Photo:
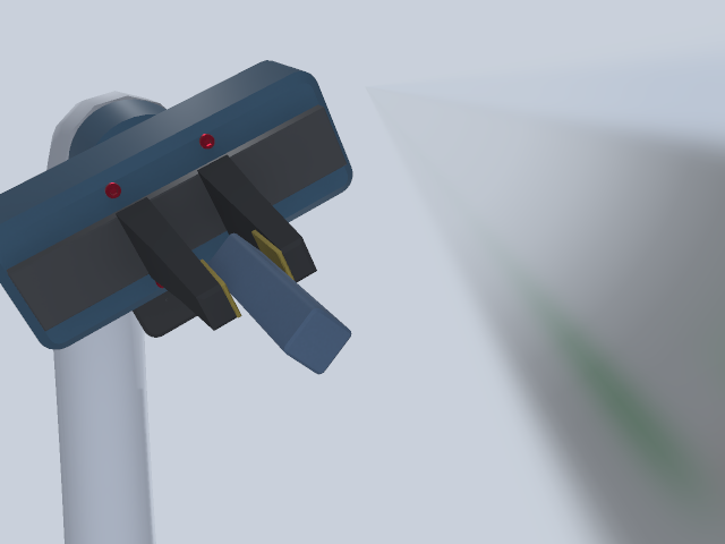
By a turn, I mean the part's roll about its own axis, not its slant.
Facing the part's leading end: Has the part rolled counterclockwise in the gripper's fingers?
Yes
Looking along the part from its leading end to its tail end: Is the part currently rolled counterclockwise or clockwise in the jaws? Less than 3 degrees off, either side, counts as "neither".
Counterclockwise
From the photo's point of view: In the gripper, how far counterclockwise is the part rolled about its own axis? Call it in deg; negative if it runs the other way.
+26
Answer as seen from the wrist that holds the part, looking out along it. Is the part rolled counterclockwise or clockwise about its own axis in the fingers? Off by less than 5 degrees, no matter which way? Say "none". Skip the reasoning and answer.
Clockwise
